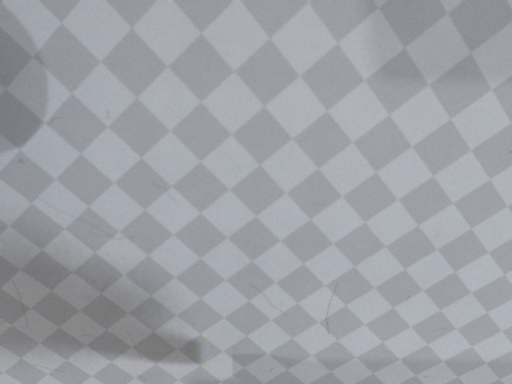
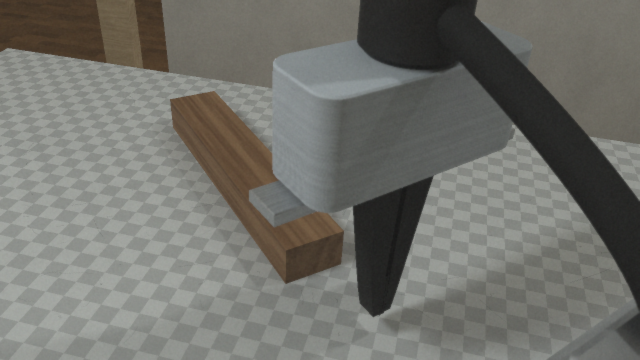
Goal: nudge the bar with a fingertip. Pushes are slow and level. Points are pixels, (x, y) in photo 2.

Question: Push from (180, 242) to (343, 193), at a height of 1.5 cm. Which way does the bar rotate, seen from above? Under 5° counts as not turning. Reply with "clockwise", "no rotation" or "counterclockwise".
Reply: counterclockwise
